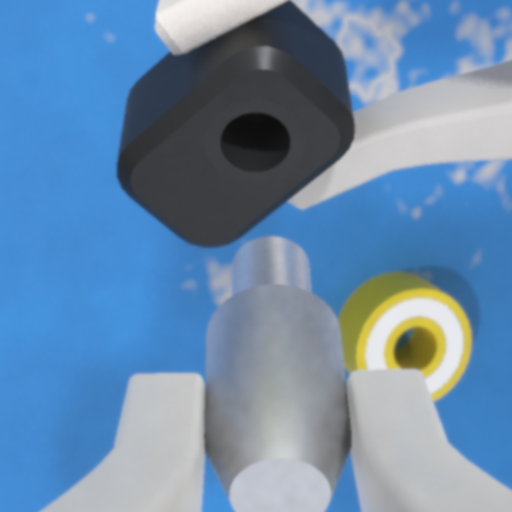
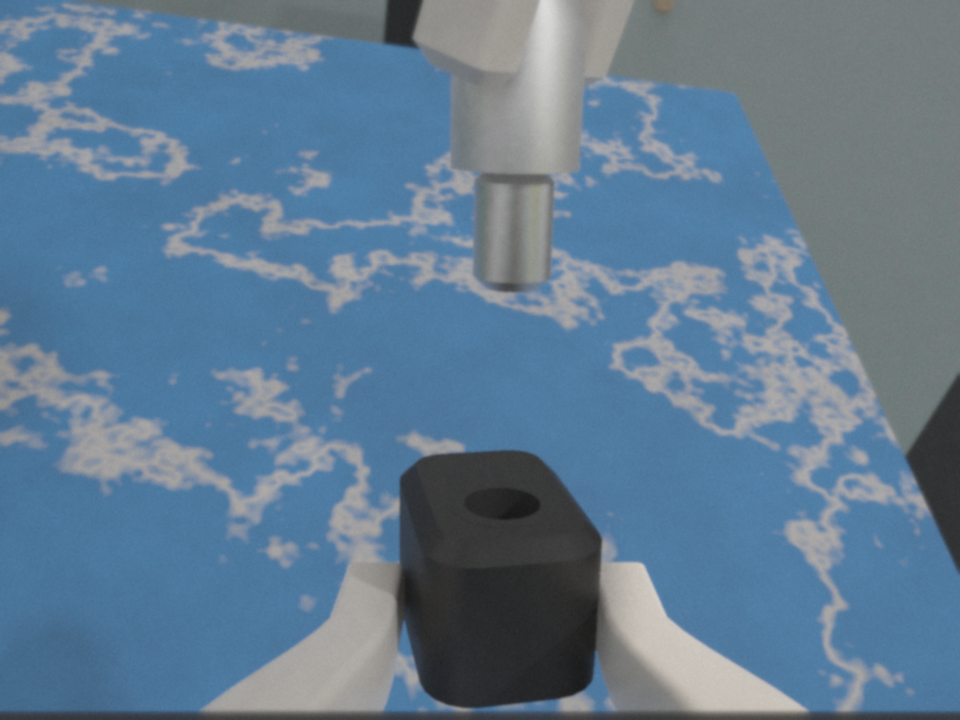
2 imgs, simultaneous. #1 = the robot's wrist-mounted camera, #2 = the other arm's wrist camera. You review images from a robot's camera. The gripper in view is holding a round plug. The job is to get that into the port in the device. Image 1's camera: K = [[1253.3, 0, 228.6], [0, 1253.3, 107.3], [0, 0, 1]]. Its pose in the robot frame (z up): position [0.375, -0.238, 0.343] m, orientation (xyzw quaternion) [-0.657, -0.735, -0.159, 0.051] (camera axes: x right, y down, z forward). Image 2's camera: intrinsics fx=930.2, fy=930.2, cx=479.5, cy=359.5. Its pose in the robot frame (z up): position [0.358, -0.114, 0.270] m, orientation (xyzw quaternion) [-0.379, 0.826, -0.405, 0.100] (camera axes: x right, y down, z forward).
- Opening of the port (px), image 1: (255, 142)
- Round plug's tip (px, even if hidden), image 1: (270, 261)
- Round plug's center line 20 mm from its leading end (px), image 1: (274, 374)
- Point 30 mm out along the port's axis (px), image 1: (257, 273)
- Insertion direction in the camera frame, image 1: [0.01, -0.50, 0.86]
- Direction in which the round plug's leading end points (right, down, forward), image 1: [0.00, -0.50, 0.86]
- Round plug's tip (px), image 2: (511, 287)
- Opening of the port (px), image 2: (502, 503)
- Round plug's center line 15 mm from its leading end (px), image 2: (515, 159)
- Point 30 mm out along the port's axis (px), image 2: (509, 277)
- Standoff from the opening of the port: 2.91 cm
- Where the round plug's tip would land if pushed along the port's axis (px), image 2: (504, 509)
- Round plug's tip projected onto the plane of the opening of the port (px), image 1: (265, 135)

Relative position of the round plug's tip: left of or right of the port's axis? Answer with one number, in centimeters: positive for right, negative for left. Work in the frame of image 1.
+0.15

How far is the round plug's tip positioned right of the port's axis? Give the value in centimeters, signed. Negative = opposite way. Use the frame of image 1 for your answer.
+0.15

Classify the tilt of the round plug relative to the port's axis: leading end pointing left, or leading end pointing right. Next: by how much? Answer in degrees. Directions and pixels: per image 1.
0°

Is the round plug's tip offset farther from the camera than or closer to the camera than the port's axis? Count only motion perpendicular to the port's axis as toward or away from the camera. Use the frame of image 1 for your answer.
Closer

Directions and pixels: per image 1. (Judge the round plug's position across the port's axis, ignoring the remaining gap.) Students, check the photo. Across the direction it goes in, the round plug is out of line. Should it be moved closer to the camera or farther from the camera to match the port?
Farther

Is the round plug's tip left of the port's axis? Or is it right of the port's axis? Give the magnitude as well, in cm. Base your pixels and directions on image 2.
0.03 cm right
